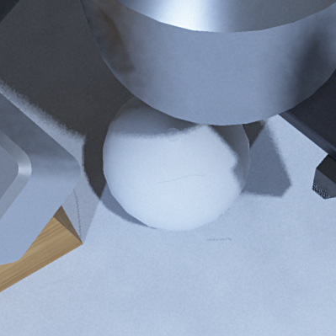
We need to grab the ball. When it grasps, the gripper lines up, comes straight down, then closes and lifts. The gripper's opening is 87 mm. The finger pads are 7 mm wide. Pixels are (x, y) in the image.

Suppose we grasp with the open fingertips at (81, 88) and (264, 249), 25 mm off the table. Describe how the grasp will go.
It's held firmly, and lifts cleanly.
